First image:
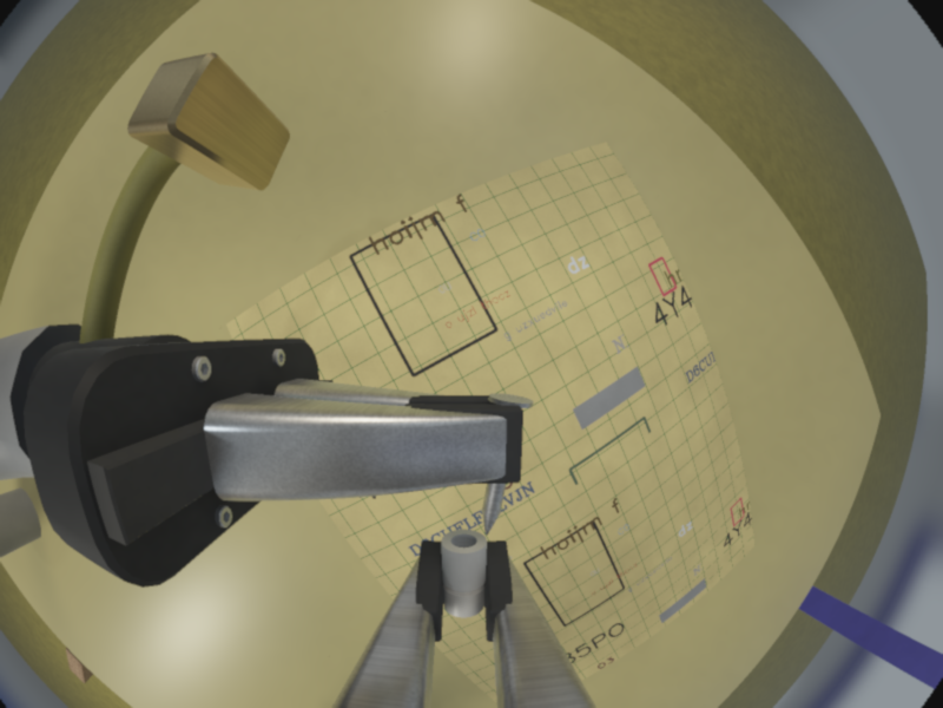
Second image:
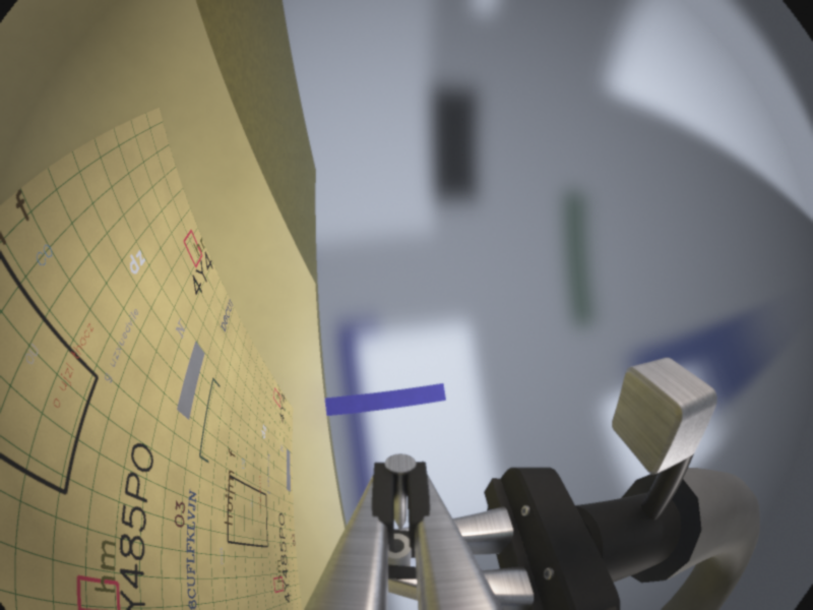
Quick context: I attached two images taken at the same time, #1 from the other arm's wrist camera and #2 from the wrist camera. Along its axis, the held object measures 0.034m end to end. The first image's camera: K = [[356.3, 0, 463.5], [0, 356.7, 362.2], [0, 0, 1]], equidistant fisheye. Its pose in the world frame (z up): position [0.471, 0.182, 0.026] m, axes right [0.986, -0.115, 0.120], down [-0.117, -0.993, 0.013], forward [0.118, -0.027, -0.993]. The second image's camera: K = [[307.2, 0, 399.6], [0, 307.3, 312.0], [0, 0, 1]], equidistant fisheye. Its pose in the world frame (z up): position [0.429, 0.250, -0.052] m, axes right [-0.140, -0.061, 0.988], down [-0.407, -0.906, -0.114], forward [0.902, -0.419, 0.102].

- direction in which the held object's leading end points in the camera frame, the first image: [-0.14, 0.99, 0.09]
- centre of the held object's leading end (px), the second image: (400, 530)
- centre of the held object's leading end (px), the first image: (486, 534)
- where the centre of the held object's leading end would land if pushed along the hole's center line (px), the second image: (400, 533)
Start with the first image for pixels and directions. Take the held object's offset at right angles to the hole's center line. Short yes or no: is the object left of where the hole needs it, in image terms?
No
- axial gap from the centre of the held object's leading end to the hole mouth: 3 mm
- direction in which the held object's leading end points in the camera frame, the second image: [0.00, 0.98, 0.18]
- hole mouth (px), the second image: (395, 545)
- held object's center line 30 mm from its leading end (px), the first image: (508, 416)
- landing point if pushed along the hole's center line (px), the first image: (486, 544)
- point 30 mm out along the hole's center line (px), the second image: (393, 500)
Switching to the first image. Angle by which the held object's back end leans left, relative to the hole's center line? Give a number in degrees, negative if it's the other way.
-8
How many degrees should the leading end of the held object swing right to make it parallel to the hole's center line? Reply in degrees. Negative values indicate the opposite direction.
+8
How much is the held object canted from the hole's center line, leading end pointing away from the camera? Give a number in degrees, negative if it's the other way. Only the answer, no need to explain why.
0
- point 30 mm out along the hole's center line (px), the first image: (464, 426)
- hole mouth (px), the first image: (464, 540)
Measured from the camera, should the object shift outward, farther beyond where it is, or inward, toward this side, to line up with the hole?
Outward
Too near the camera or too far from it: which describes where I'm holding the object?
Too near the camera.
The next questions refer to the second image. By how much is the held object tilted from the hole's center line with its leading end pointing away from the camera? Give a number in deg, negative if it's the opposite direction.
-8
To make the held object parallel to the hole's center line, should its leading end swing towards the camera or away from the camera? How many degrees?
away, 8°
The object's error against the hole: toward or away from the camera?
Away
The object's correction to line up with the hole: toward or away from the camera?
Toward
